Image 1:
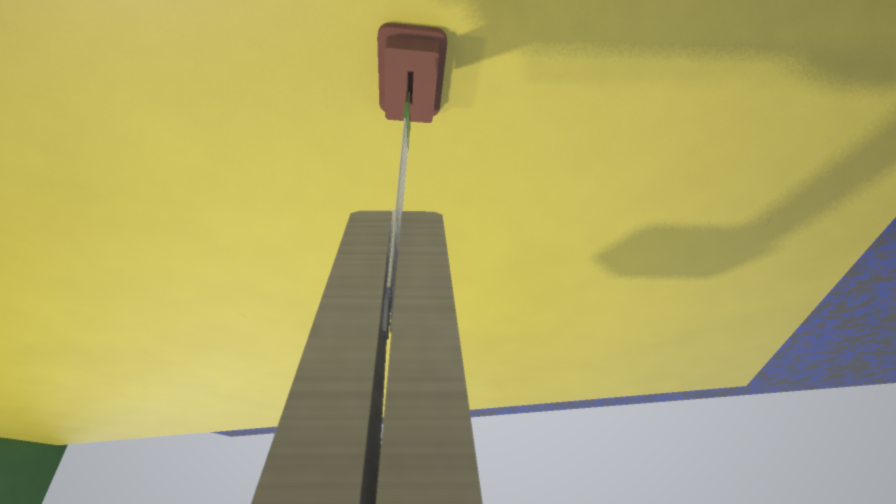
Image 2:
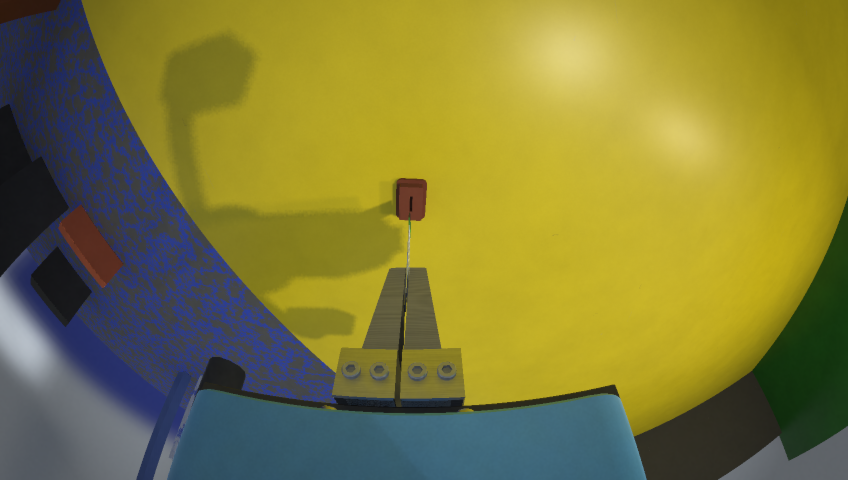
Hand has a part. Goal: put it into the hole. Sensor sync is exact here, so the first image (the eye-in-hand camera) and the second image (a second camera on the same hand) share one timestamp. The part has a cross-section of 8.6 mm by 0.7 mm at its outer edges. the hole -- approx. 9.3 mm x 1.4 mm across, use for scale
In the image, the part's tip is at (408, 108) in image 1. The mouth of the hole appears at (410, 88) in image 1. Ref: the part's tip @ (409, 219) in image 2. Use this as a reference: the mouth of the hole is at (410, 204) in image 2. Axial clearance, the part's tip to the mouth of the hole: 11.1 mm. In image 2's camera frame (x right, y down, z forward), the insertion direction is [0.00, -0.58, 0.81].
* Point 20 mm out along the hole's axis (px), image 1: (406, 144)
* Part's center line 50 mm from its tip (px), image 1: (392, 289)
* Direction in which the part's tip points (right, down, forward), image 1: [-0.01, -0.78, 0.62]
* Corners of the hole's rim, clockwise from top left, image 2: (409, 196), (412, 196), (411, 211), (409, 211)
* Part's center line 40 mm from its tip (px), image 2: (407, 276)
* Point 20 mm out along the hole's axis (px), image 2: (409, 224)
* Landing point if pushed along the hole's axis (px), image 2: (410, 208)
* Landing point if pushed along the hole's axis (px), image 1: (410, 79)
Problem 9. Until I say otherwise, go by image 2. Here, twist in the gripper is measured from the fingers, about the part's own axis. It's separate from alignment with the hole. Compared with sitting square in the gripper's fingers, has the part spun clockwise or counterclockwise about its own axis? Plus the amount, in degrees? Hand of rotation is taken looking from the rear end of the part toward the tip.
0°
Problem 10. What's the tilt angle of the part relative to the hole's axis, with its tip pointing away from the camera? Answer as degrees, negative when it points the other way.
-6
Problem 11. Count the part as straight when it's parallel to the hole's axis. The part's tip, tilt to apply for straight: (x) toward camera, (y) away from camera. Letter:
y
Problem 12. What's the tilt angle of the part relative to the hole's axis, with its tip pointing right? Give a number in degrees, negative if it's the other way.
-1
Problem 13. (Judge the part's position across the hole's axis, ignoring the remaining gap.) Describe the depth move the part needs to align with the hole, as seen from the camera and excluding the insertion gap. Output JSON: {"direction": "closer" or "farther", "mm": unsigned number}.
{"direction": "closer", "mm": 3}
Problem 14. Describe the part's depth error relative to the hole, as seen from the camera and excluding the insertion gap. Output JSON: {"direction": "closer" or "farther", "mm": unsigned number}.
{"direction": "farther", "mm": 3}
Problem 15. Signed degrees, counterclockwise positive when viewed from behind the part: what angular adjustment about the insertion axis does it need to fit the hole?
-4
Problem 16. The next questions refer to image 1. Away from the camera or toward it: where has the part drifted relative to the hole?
Toward it
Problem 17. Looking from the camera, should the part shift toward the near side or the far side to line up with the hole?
Far side
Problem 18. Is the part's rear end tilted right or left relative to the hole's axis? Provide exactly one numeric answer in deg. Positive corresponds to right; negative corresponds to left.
-1
